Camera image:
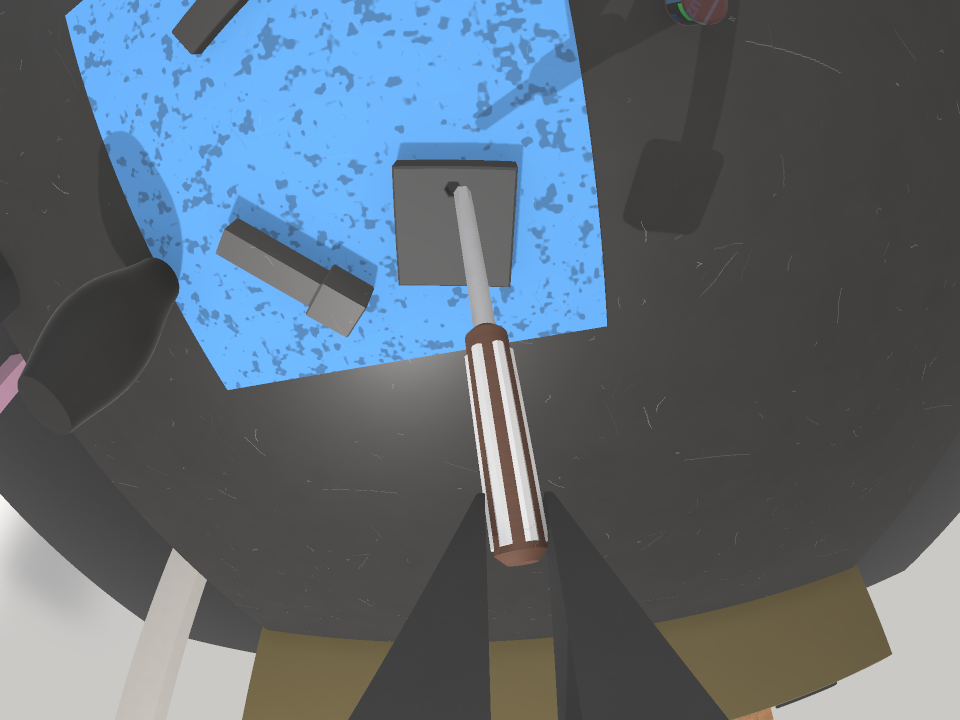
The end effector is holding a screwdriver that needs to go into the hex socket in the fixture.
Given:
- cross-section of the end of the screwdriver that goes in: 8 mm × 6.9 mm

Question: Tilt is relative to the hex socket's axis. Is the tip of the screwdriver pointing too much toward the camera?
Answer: Yes
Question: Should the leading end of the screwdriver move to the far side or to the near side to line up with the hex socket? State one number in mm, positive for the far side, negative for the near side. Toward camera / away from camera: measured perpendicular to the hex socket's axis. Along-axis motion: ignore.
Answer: 6.9
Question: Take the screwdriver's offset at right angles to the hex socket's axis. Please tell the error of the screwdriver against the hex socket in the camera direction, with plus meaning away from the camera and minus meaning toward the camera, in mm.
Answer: -6.9 mm
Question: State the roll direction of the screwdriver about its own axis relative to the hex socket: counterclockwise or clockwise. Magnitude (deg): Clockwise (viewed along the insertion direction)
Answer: Counterclockwise, 1°
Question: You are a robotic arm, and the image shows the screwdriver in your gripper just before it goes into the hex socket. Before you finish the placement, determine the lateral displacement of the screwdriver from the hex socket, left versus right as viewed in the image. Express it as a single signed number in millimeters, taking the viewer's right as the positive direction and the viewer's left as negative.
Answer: +4.4 mm
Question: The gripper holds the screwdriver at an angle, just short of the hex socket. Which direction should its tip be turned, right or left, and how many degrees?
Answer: Right, 10 degrees
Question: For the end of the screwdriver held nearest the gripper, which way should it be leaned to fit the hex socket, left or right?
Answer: left
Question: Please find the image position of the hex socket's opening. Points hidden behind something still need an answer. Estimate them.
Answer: [453, 189]
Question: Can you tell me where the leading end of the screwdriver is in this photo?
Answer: [462, 191]
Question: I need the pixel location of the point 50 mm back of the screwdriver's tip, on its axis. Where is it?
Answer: [474, 267]
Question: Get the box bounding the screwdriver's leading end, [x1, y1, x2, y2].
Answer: [455, 186, 468, 196]
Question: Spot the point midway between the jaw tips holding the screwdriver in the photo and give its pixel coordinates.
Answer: [514, 496]
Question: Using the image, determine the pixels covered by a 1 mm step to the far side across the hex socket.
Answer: 1.8
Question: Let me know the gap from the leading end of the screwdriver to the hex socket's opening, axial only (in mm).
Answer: 25.0 mm
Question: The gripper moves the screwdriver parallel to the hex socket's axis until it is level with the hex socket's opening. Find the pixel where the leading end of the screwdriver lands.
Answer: [463, 178]
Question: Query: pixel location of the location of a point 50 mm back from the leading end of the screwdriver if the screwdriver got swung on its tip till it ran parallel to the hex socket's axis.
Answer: [457, 230]
